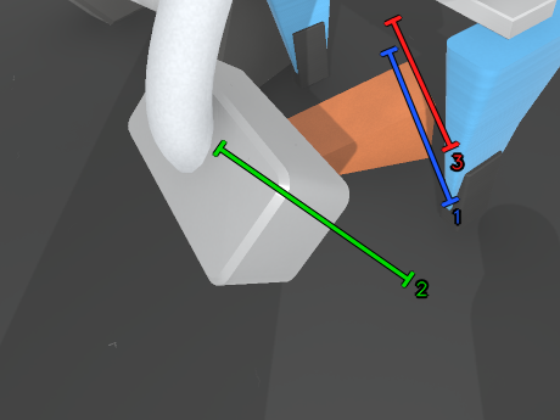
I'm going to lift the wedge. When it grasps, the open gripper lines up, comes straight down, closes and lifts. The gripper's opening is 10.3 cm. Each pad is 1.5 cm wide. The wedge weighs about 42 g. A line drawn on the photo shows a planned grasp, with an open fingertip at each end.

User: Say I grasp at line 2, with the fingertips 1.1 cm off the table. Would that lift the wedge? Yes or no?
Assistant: No
